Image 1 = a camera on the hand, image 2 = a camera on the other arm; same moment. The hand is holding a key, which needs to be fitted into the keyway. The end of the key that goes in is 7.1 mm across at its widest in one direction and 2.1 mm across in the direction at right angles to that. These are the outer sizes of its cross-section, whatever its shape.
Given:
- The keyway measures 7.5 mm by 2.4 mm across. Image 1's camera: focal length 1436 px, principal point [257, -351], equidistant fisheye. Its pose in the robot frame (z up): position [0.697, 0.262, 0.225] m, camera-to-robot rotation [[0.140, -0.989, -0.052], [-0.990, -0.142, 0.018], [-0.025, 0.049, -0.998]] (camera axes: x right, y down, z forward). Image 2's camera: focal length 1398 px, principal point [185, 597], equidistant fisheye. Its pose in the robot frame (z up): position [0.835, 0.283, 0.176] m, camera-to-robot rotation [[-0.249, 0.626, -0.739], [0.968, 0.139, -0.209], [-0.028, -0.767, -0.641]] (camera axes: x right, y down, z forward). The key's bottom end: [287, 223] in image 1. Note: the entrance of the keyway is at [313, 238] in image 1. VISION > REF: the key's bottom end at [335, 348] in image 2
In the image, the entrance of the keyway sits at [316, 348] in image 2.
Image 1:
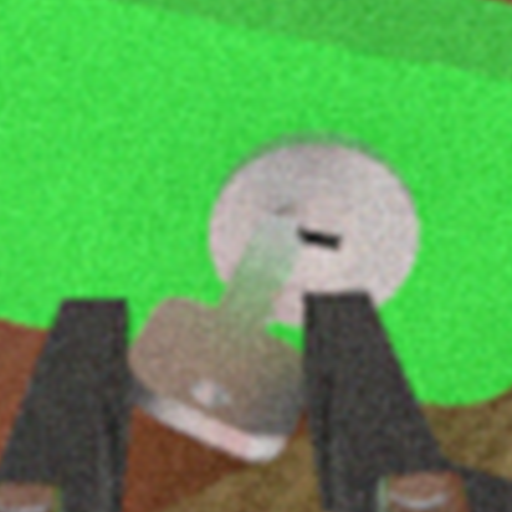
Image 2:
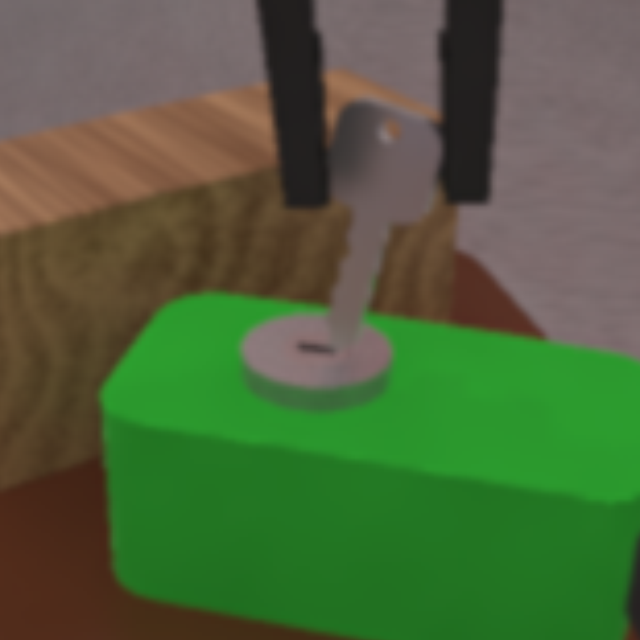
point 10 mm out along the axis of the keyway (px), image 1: [314, 271]
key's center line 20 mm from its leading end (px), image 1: [254, 296]
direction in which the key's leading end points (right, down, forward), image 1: [0.22, -0.08, 0.97]
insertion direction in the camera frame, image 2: [0.03, 0.77, 0.64]
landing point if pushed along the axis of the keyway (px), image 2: [335, 358]
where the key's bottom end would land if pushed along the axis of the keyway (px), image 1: [287, 216]
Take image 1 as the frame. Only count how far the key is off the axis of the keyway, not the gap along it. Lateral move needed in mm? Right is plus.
4 mm
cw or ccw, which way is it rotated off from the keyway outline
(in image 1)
cw
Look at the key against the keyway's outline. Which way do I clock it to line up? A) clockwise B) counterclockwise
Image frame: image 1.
B
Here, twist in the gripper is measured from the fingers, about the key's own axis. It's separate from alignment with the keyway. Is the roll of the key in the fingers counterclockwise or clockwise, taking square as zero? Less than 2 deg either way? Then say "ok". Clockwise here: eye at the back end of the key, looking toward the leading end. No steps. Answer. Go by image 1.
clockwise
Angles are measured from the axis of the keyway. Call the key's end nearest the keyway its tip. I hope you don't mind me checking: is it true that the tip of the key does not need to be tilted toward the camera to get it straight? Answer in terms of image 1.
Yes
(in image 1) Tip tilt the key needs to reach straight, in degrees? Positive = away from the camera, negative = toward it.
+2°
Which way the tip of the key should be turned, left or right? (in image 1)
It should be turned to the left.
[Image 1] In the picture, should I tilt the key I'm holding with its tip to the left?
Yes
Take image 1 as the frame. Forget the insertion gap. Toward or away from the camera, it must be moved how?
Away from the camera
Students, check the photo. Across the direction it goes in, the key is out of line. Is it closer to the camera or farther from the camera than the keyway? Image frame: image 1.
Closer
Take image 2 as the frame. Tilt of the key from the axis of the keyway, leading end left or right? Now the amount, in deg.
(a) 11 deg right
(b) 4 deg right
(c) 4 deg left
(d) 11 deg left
d
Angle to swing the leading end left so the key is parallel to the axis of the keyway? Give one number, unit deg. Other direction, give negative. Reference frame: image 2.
-11
